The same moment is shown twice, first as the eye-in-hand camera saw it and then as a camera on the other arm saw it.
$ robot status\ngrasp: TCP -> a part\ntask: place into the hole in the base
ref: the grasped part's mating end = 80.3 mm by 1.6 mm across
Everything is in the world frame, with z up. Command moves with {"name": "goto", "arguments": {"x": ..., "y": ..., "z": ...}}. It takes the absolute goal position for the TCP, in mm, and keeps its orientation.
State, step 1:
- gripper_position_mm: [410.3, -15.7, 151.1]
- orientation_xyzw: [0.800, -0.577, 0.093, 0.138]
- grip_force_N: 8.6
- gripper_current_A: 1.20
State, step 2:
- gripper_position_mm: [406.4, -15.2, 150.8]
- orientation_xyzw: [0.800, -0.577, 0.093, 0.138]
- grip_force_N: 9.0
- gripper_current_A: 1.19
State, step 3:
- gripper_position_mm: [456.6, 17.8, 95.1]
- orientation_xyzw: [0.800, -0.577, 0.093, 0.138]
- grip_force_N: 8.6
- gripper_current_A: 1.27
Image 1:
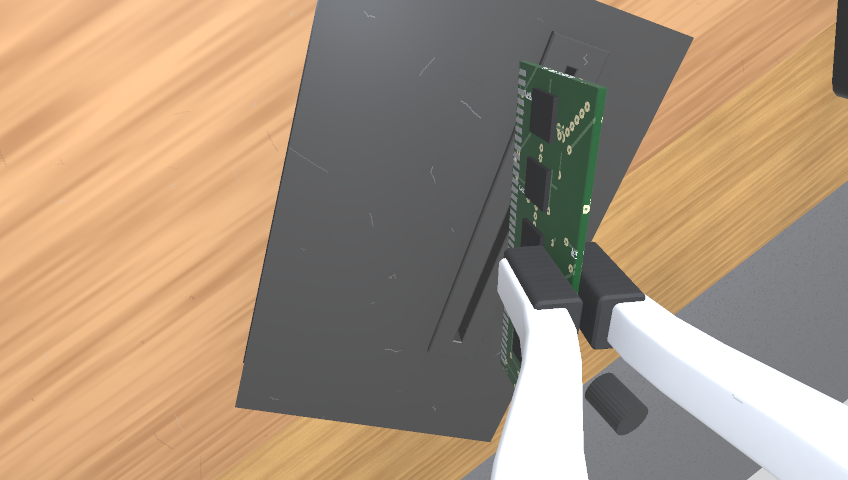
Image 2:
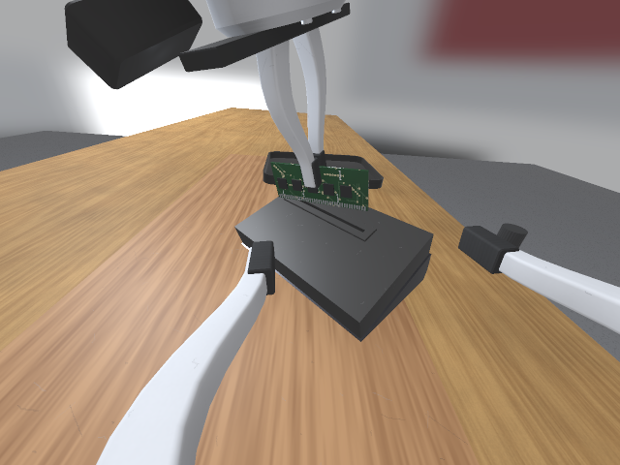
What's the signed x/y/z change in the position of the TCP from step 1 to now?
[46.3, 33.5, -56.0]
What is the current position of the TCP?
[456.6, 17.8, 95.1]
